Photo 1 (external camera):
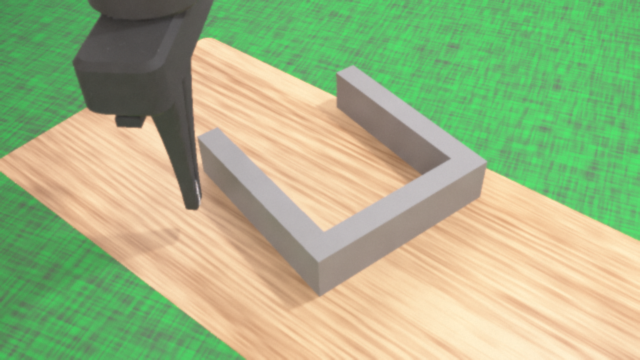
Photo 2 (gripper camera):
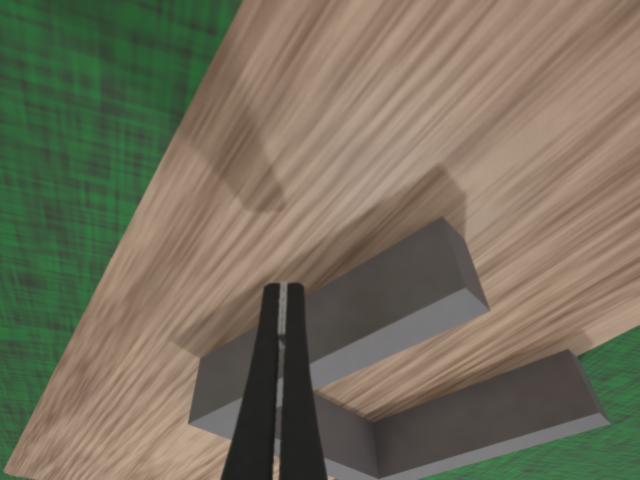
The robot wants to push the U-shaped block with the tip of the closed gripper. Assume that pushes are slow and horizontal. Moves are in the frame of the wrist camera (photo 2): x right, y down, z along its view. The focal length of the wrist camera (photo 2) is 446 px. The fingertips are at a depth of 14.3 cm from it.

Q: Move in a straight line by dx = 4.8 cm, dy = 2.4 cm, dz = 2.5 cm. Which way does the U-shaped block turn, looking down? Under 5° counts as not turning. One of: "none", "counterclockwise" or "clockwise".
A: clockwise

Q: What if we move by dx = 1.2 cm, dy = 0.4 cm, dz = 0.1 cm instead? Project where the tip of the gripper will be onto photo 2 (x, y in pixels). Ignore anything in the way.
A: [322, 301]

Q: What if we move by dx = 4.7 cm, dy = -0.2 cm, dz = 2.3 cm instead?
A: [415, 277]
